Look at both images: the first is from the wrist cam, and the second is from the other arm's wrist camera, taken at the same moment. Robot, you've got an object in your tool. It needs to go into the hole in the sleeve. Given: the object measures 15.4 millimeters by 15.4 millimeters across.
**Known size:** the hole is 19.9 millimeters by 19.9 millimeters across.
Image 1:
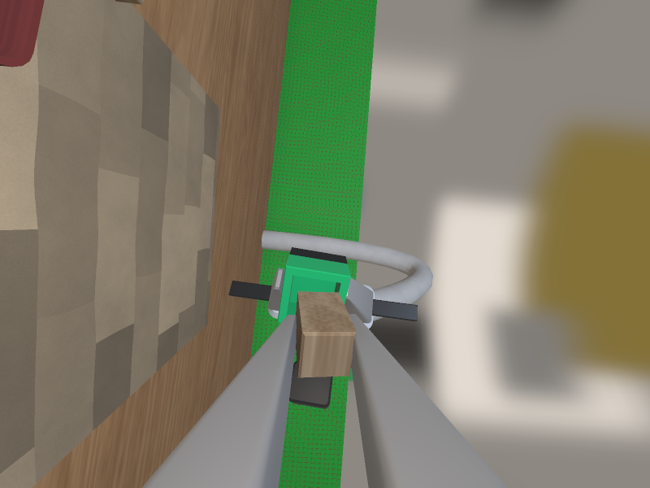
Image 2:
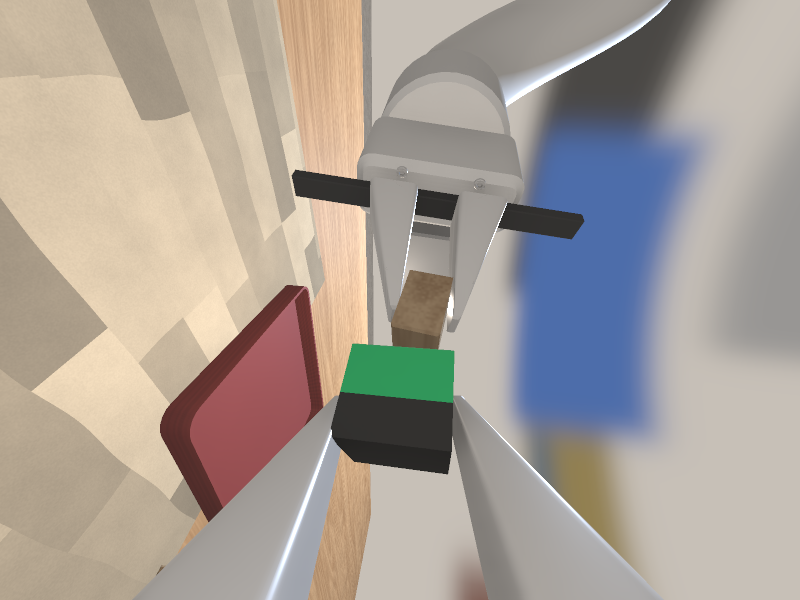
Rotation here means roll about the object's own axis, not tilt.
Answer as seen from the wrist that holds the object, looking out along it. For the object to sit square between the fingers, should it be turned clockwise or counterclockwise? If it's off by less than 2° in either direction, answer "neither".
Counterclockwise
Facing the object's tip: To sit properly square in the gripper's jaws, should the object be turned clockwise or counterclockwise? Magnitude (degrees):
Clockwise, 6.4°
